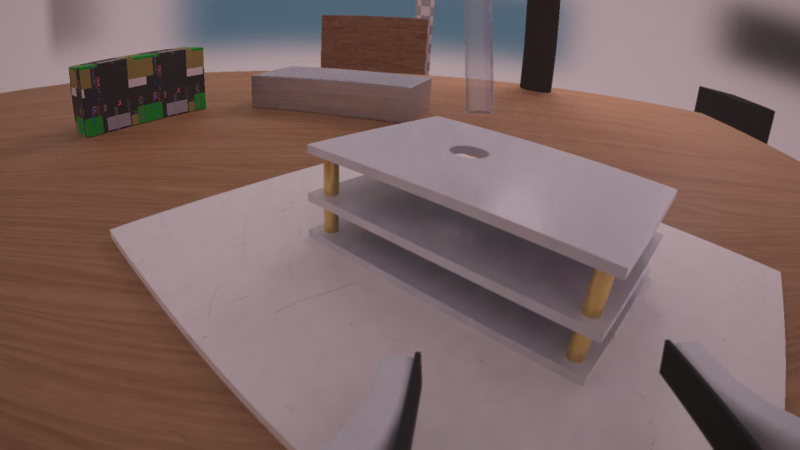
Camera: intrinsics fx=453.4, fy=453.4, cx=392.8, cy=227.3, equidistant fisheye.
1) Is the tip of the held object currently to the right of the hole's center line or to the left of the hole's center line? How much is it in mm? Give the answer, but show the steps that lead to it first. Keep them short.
Leading end at (479, 112), hole at (469, 151)
Gap along the axis ≈ 14.0 mm
Pushed straight in, it lands at (474, 156)
Its miss has a component of 5.6 px to the right
Scale that way ≈ 3.19 px/mm
Offset = 5.6 / 3.19 = 1.8 mm
So: right, 1.8 mm
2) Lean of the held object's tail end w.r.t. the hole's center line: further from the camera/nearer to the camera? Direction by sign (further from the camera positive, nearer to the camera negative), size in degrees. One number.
19
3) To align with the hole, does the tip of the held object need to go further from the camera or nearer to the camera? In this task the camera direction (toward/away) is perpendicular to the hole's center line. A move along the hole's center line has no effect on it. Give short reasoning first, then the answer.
Leading end at (479, 112), hole at (469, 151)
Gap along the axis ≈ 14.0 mm
Pushed straight in, it lands at (474, 156)
Its miss has a component of 4.0 px nearer to the camera
Scale that way ≈ 0.92 px/mm
Offset = 4.0 / 0.92 = 4.3 mm
So: further
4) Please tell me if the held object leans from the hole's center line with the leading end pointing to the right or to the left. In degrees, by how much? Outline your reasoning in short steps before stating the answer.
Leading end at (479, 112)
30 mm back along its center line: (478, 17)
If it were straight, that would be at (489, 12)
The difference has a component of 11.3 px to the left
At about 3.38 px/mm, that's 11.3 / 3.38 = 3.3 mm
Its tail end leans asin(3.3 / 30) = 6° that way, so its leading end points to the right
So: right, 6°
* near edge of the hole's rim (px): (468, 157)
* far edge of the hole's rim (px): (470, 146)
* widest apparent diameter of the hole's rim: 41 px
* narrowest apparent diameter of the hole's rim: 12 px
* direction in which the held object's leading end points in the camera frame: [-0.01, 0.99, 0.12]
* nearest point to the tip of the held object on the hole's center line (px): (474, 108)
